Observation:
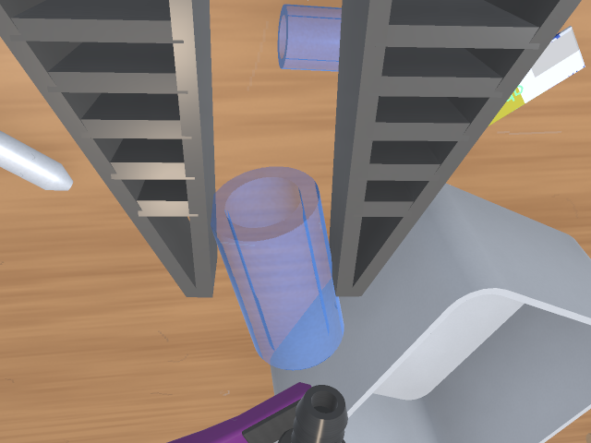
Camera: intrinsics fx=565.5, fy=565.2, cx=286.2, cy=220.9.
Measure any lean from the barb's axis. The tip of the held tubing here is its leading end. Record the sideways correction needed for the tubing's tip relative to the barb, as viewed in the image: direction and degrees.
Left, 14°
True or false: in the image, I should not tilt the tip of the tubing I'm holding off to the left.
False
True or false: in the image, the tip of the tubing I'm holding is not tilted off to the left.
True
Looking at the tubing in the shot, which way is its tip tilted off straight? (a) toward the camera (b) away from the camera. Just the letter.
b
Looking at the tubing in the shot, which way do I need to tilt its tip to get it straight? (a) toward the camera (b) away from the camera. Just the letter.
a
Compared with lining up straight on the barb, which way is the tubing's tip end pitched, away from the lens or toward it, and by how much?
Away from the lens, 10°
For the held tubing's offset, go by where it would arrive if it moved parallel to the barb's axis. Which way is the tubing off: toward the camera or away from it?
Toward the camera, 1.8 mm.
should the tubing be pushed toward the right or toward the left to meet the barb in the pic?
toward the right
